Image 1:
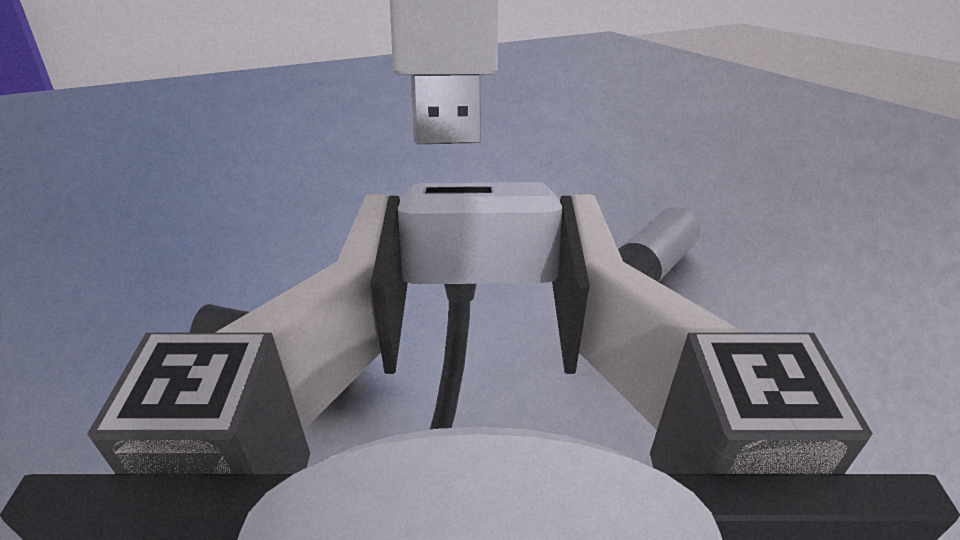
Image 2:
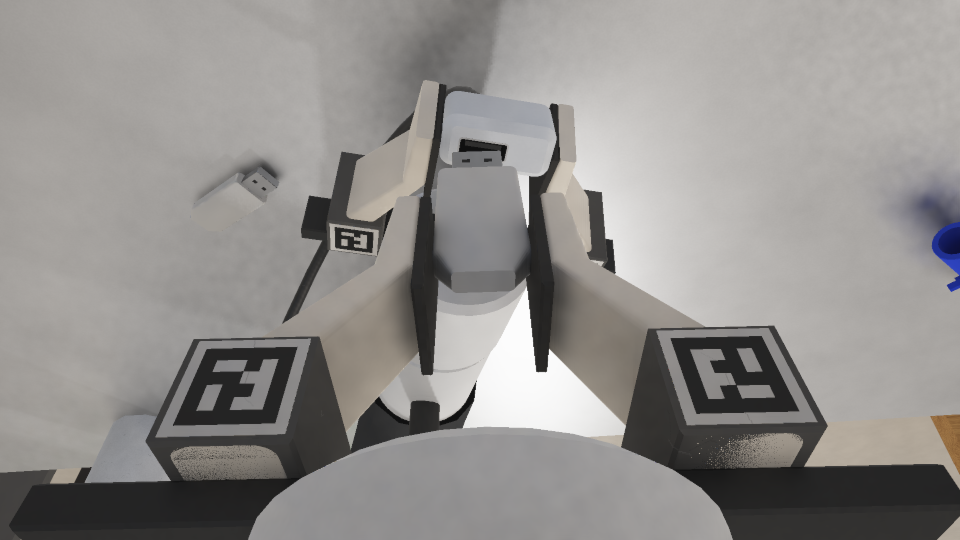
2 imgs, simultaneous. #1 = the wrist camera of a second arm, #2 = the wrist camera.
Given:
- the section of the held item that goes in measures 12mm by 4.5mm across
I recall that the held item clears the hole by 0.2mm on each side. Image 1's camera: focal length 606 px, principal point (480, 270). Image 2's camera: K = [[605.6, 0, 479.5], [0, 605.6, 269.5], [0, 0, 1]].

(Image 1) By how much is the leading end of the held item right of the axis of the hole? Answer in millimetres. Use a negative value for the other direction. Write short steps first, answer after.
Leading end at (447, 143), hole at (458, 190)
Gap along the axis ≈ 8.5 mm
Pushed straight in, it lands at (448, 187)
Its miss has a component of 10.4 px left
Scale that way ≈ 5.32 px/mm
Offset = 10.4 / 5.32 = 2.0 mm
Answer: -2.0
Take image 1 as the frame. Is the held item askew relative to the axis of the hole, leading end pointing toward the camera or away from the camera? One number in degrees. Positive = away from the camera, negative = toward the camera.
-6
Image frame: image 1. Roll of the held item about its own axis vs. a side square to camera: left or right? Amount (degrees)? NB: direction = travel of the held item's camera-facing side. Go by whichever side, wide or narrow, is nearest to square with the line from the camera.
9° right
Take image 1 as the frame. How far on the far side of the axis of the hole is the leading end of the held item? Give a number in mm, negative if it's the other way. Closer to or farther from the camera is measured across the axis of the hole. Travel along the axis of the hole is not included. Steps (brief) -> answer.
Image 1: leading end at (447, 143), hole at (458, 190)
Image 2: leading end at (476, 159), hole at (482, 150)
Let g be the gap along the axis, d the offset away from image 1's camera, and s the offset to the right in image 1
s ≈ -2.0 mm
In image 1 it looks 8.7 mm out along the axis: 0.97 g + 0.25 d = 8.7
In image 2 it looks 2.2 mm out along the axis: 0.49 g - 0.86 d + 0.15 s = 2.2
Solving: g = 8.5 mm, d = 1.9 mm
Answer: 1.9
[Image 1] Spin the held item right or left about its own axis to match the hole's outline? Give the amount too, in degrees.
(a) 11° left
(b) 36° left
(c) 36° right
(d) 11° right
a
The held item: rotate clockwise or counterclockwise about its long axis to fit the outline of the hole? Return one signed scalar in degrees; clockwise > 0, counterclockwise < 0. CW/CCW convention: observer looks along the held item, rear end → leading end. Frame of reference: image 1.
11
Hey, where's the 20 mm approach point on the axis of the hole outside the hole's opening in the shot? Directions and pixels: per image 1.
(456, 78)
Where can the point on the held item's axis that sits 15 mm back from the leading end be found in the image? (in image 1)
(444, 57)
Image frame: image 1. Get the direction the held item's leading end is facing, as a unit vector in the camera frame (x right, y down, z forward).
[0.01, 0.96, 0.27]
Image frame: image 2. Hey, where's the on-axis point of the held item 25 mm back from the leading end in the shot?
(479, 207)
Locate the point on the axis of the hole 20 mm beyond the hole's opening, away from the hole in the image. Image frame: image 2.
(484, 192)
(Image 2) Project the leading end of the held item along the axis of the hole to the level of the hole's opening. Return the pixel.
(476, 142)
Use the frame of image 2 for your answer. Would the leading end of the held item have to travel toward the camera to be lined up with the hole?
no
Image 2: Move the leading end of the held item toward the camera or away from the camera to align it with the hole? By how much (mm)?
2.2 mm away
